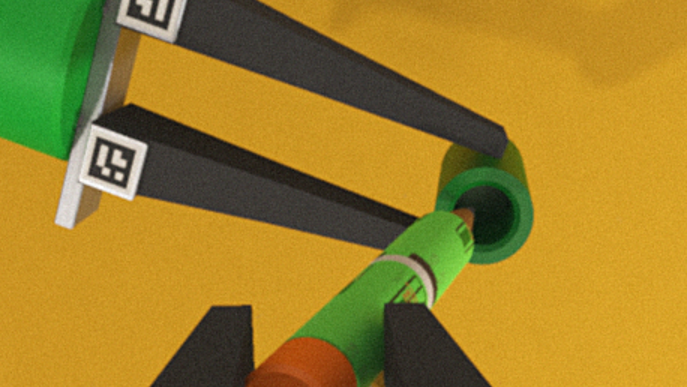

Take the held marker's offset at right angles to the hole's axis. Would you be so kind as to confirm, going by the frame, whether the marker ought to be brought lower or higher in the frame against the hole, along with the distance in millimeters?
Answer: Lower, 2.5 mm

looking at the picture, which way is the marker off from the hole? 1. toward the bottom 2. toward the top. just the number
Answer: 2

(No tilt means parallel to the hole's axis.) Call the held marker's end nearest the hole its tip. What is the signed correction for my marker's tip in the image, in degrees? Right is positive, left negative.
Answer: -12°

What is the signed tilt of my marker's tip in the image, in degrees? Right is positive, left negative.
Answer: 12°

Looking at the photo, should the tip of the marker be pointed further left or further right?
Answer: It should be pointed further left.

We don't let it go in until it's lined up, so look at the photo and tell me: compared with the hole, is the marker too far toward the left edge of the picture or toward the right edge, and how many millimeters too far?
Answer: Toward the left edge, 3.3 mm

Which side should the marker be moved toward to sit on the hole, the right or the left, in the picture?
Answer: right

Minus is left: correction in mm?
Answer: 3.3 mm
